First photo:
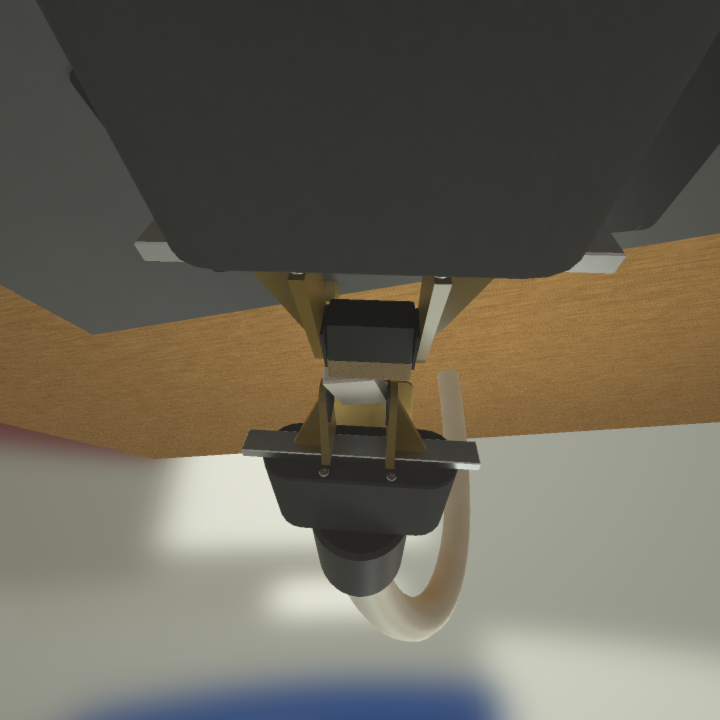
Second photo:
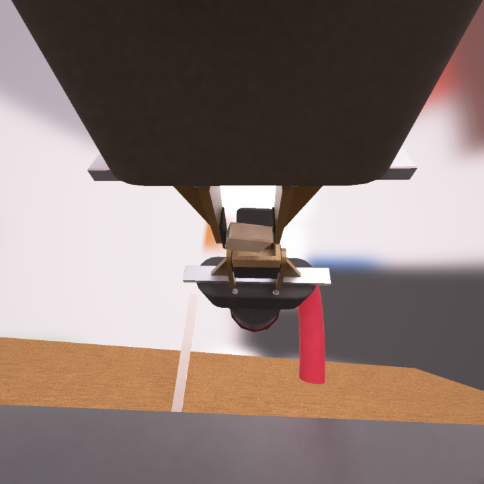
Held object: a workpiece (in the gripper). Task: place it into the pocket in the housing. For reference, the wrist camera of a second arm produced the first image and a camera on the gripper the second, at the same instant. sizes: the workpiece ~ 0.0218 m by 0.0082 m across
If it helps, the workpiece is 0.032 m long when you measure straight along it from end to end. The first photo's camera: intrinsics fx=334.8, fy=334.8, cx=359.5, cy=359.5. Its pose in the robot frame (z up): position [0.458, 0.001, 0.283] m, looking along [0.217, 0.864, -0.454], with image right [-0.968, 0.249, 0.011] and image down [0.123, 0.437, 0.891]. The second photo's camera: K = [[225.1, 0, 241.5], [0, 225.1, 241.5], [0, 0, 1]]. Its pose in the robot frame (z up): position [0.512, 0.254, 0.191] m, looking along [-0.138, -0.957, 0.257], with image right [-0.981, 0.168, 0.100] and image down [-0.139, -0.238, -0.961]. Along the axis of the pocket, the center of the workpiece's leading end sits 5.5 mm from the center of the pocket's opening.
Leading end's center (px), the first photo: (347, 372)
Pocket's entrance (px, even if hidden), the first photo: (370, 364)
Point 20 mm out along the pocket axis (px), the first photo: (369, 399)
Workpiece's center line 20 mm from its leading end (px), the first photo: (359, 388)
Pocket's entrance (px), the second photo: (256, 248)
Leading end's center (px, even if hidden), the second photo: (241, 244)
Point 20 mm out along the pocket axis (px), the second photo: (256, 228)
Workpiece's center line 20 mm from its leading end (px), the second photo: (247, 237)
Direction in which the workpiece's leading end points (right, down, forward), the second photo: [-0.16, 0.20, 0.97]
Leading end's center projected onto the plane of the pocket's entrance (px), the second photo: (242, 249)
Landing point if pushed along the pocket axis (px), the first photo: (347, 361)
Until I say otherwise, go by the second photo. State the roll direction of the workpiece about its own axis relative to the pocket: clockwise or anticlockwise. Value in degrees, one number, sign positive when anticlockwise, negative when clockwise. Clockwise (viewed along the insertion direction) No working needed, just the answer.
0
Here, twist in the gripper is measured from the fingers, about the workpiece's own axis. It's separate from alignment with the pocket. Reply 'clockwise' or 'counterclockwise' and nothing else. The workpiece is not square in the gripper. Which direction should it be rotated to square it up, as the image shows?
counterclockwise
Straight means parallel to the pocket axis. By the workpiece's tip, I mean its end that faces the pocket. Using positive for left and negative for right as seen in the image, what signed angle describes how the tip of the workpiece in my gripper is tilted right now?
11°
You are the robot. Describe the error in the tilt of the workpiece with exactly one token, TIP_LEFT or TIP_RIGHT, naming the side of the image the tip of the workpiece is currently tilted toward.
TIP_LEFT
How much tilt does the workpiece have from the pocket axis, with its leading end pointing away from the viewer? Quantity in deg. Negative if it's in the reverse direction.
26
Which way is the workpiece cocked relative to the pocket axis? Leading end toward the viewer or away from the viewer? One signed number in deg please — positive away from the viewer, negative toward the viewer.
26
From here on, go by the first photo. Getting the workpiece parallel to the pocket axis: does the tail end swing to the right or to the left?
Left
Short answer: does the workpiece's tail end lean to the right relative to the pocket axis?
Yes
